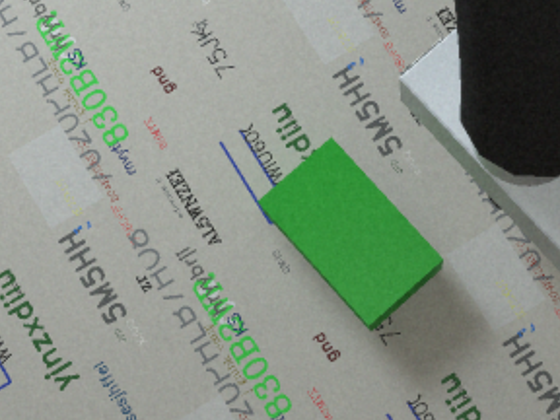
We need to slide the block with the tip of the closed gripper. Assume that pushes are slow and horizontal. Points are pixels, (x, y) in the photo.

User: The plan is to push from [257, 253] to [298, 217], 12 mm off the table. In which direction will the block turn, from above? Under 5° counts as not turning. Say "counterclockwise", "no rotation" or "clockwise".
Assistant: clockwise
